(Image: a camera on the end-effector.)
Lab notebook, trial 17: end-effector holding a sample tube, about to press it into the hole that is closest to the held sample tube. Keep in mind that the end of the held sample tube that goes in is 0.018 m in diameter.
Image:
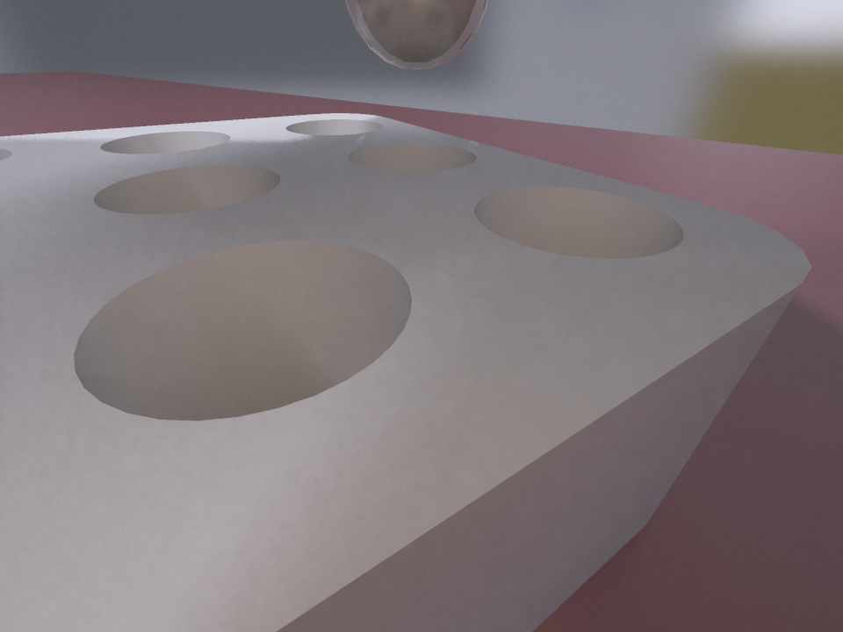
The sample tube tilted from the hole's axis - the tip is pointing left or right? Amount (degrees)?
Left, 1°
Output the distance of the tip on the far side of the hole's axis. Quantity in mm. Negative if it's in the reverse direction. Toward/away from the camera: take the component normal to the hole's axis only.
-2
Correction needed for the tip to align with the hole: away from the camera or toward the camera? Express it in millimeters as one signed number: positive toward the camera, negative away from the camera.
-2
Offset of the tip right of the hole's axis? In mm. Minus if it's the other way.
1
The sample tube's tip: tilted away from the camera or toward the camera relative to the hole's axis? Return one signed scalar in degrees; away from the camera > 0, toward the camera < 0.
-3
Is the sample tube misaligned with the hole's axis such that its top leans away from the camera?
Yes
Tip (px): x=415, y=69
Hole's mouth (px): x=412, y=155
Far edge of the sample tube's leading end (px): x=415, y=69
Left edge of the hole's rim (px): x=348, y=155
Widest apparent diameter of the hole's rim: 128 px
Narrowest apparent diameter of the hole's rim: 30 px
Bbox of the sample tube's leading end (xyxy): [402, 68, 429, 69]
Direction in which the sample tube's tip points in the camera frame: [-0.02, 0.85, 0.53]
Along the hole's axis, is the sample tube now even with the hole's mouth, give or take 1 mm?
No
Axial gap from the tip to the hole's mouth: 11 mm
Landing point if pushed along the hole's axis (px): x=415, y=157
